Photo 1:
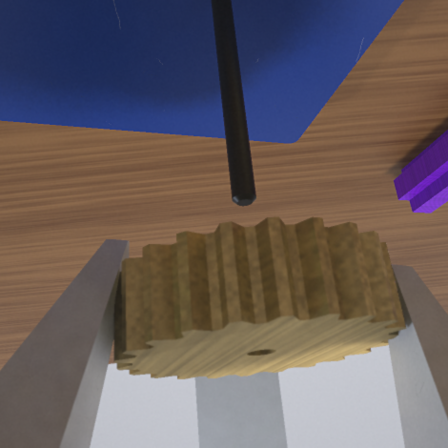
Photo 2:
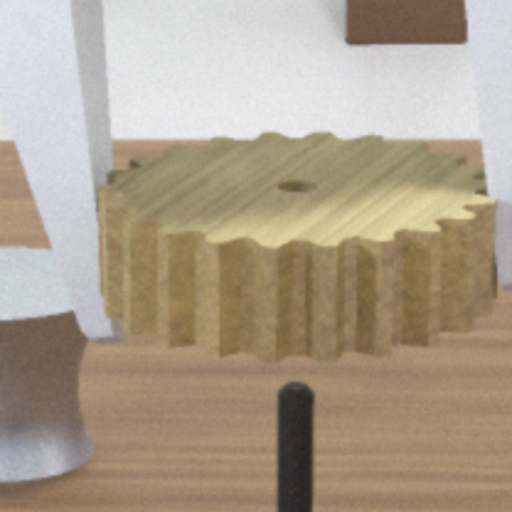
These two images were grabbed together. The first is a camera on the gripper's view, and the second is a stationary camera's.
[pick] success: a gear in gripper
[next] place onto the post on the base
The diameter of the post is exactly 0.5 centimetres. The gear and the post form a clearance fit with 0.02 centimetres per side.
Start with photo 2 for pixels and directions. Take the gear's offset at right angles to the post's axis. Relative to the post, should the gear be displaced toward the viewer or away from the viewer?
Away from the viewer
